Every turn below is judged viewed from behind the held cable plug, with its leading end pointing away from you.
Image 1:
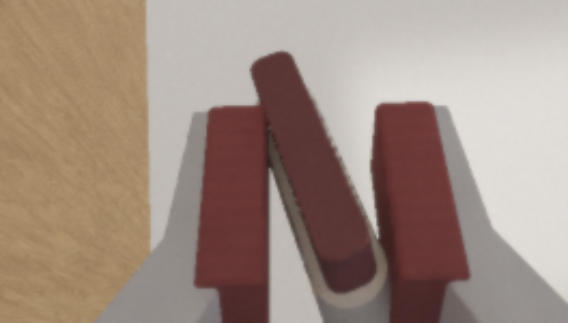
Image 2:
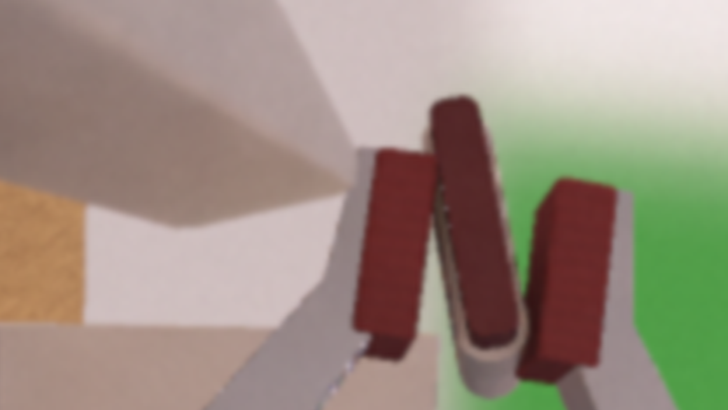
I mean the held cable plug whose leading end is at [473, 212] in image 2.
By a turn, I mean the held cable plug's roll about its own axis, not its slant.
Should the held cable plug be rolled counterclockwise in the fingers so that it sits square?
yes

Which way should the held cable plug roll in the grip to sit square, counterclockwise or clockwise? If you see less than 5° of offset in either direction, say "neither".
counterclockwise
